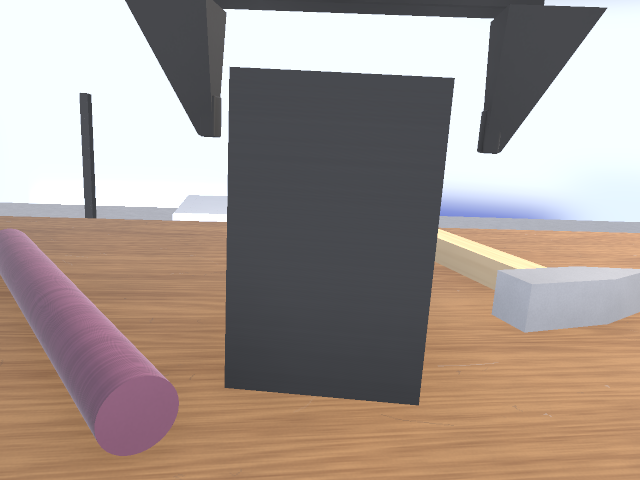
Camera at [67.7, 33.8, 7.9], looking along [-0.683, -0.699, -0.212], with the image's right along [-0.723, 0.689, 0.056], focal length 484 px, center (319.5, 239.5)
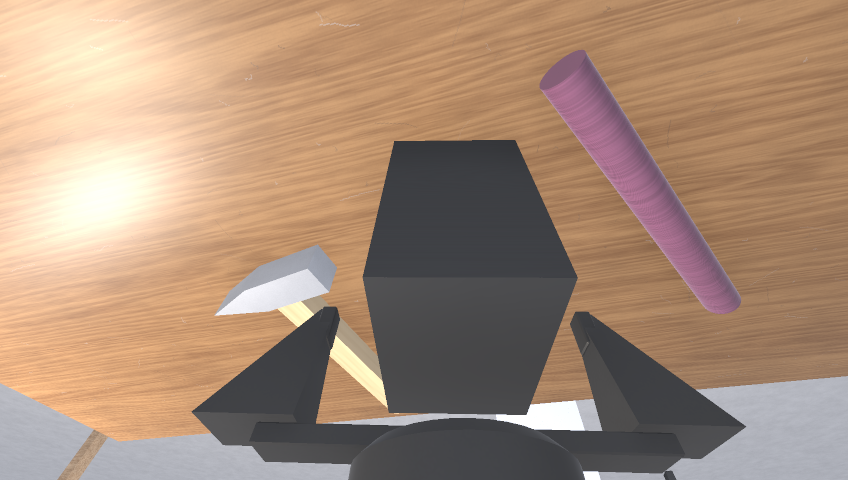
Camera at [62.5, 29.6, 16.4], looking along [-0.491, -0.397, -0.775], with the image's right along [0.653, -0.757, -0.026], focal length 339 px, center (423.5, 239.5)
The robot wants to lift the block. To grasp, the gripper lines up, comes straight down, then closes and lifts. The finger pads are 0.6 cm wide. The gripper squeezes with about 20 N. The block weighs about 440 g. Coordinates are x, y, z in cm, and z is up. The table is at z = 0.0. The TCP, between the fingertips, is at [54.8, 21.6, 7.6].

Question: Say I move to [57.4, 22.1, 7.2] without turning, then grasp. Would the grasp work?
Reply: Yes

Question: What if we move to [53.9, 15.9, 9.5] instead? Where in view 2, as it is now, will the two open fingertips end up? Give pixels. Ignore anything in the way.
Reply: [428, 411] and [642, 417]

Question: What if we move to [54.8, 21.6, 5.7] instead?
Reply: [348, 279] and [558, 282]

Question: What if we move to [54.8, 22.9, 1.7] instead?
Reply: [342, 212] and [521, 214]

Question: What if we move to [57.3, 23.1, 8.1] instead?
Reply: [337, 271] and [613, 276]
